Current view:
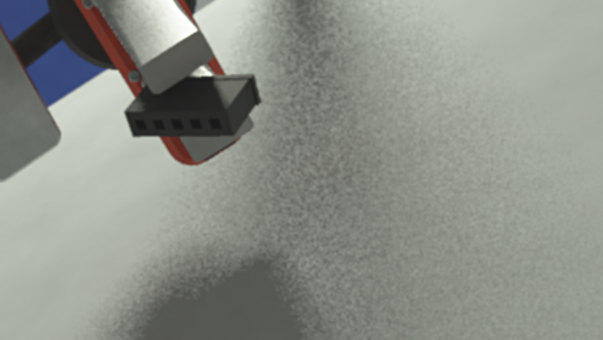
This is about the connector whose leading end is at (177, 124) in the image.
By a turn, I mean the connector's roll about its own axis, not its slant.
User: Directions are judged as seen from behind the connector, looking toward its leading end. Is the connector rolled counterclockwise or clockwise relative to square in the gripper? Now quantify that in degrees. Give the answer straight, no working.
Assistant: counterclockwise, 16°
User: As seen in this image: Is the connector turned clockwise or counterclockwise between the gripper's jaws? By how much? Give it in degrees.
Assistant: clockwise, 16°
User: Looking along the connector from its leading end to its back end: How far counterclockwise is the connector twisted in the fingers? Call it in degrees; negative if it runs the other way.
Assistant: -16
